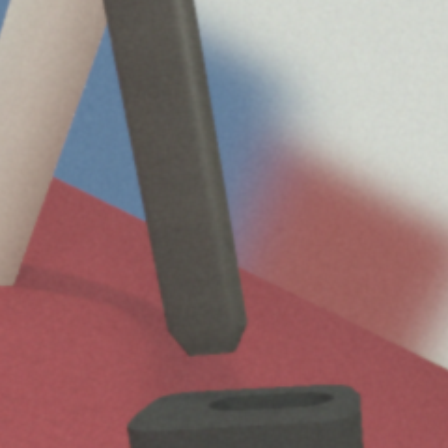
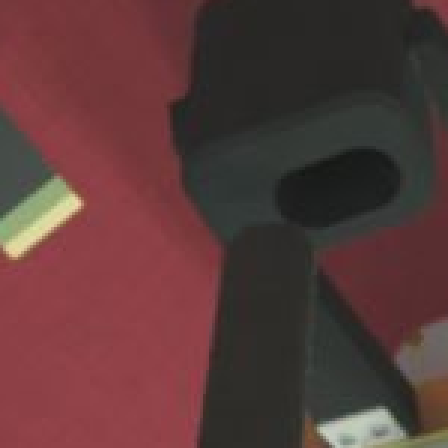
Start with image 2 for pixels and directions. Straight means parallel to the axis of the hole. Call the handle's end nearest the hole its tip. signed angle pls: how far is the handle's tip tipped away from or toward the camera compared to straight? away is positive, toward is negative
-2°
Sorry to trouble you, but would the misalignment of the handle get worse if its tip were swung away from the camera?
No
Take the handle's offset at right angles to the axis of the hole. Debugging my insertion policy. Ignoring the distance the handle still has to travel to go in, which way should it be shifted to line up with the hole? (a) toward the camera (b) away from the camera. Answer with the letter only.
a
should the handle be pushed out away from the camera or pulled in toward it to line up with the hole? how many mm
pulled in toward the camera, 1.4 mm
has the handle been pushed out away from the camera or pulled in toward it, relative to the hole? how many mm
pushed out away from the camera, 1.4 mm
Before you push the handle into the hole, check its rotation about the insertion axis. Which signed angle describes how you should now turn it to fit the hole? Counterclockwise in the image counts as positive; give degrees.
+16°
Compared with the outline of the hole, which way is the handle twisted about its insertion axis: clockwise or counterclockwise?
It's twisted clockwise.
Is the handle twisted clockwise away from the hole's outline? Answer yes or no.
Yes
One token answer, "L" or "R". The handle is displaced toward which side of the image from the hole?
L
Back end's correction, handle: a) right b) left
a
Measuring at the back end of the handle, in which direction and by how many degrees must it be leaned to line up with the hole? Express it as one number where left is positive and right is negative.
-3°
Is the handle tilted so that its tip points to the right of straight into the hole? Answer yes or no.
yes
